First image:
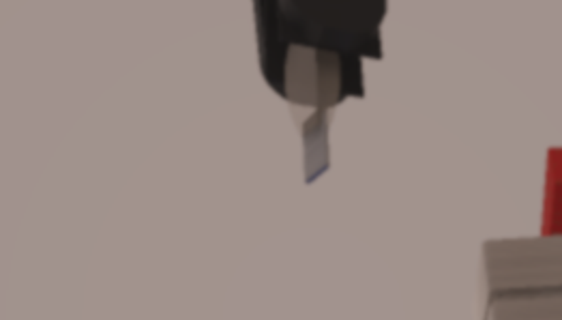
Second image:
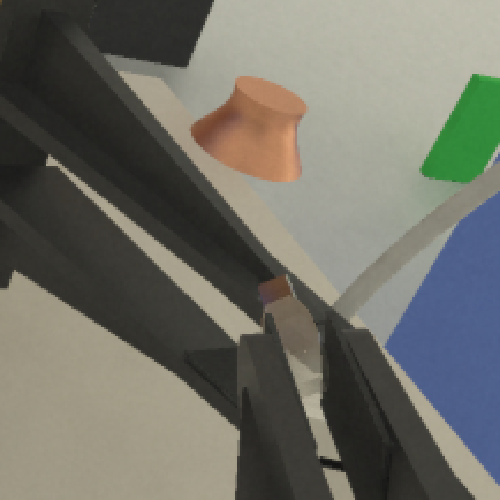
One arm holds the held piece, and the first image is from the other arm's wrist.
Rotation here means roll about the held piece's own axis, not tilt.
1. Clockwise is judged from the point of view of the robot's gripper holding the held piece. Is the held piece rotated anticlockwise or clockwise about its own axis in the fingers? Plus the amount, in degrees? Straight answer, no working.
anticlockwise, 22°

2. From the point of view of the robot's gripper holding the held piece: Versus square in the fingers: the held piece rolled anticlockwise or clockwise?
anticlockwise

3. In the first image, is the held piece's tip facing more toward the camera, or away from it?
toward
